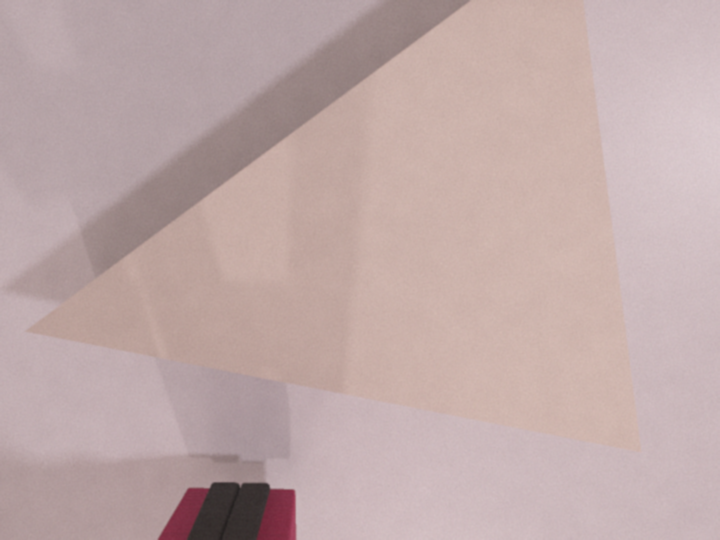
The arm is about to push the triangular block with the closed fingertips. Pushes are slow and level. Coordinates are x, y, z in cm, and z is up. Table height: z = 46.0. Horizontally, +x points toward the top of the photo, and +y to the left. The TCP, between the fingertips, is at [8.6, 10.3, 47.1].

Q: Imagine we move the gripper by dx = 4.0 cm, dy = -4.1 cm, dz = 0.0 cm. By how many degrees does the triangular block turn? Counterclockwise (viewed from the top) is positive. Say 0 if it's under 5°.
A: 21

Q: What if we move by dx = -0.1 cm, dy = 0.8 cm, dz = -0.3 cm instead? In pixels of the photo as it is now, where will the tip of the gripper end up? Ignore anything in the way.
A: [203, 510]
